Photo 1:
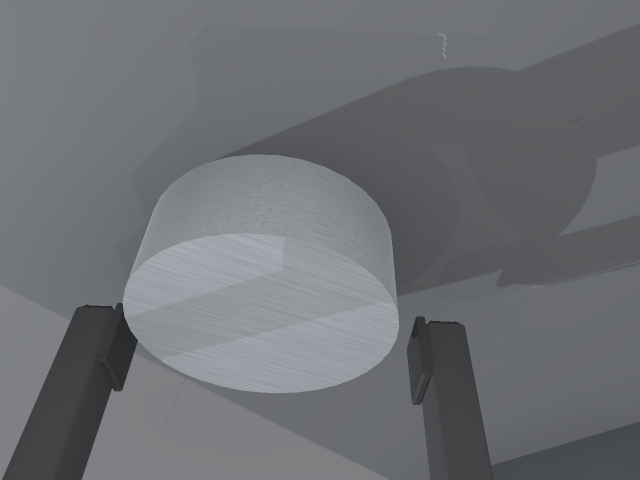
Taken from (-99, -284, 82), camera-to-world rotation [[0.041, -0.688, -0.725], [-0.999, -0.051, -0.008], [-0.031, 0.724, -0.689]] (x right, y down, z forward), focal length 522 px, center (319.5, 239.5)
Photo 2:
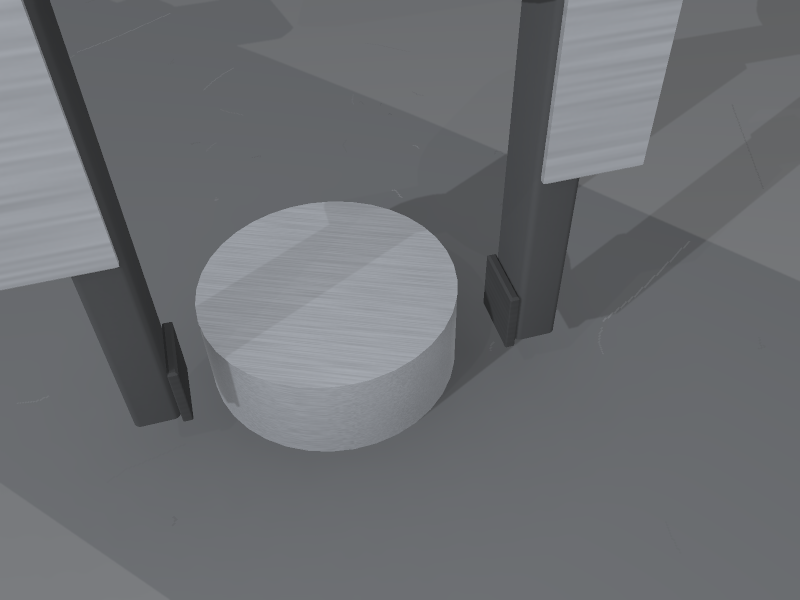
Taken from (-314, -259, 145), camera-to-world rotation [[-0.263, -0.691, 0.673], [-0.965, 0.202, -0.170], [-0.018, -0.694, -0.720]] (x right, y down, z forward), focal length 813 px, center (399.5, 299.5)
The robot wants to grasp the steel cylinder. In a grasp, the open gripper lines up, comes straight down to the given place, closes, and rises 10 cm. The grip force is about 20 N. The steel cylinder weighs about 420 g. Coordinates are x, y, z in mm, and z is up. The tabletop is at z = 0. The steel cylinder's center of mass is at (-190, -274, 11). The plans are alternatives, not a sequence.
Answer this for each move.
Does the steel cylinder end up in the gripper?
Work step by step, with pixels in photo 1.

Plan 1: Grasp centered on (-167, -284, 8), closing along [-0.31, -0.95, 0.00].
Open fingertips: (141, 146) and (465, 244)
Their height above the table: 8 mm
Way in: clear.
The fingers overlap it by 14 mm from their tips.
They only catch its edge, so the first finger pushes it aside.
Answer: No

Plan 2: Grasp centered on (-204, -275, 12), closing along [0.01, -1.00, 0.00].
Open fingertips: (133, 319) and (410, 332)
Their height above the table: 12 mm
Way in: clear.
The fingers overlap it by 10 mm from their tips.
Width at the pads: 53 mm
Once gripped, the pads press on it about 15° from head-on.
Weight: about 420 g
Center of mass: (267, 286), 13 mm horizontally from the middle of where it's gripped
The pads can hold that.
Answer: Yes

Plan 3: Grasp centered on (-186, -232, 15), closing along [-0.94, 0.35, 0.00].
Open fingertips: (57, 354) and (77, 162)
Their height above the table: 15 mm
Way in: clear.
Between the pads: nothing. They close 5 mm to the side of it.
Answer: No

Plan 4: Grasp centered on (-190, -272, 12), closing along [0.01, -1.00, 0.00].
Open fingertips: (104, 283) and (407, 297)
Their height above the table: 12 mm
Way in: clear.
The fingers overlap it by 9 mm from their tips.
Width at the pads: 55 mm
Once gripped, the pads press on it head-on.
Weight: about 420 g
Center of mass: (267, 286), 0 mm horizontally from the middle of where it's gripped
The pads can hold that.
Answer: Yes

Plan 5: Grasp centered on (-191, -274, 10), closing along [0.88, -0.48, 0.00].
Open fingertips: (212, 352) and (351, 190)
Their height above the table: 10 mm
Way in: clear.
The fingers overlap it by 11 mm from their tips.
Width at the pads: 55 mm
Once gripped, the pads press on it head-on.
Weight: about 420 g
Center of mass: (267, 286), 1 mm horizontally from the middle of where it's gripped
The pads can hold that.
Answer: Yes

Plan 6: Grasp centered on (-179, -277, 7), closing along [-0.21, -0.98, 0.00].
Open fingertips: (122, 208) and (431, 269)
Their height above the table: 7 mm
Way in: clear.
The fingers overlap it by 14 mm from their tips.
Width at the pads: 54 mm
Once gripped, the pads press on it about 10° from head-on.
Weight: about 420 g
Center of mass: (267, 286), 12 mm horizontally from the middle of where it's gripped
The pads can hold that.
Answer: Yes

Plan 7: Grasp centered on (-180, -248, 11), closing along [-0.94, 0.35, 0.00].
Open fingertips: (119, 331) and (170, 126)
Their height above the table: 11 mm
Way in: clear.
The fingers overlap it by 11 mm from their tips.
They meet a corner or a slope.
That's too steep for friction to hold.
Answer: No

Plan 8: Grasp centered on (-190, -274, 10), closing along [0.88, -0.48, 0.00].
Open fingertips: (211, 349) and (351, 186)
Their height above the table: 10 mm
Way in: clear.
The fingers overlap it by 11 mm from their tips.
Width at the pads: 55 mm
Once gripped, the pads press on it head-on.
Weight: about 420 g
Center of mass: (267, 286), 0 mm horizontally from the middle of where it's gripped
The pads can hold that.
Answer: Yes
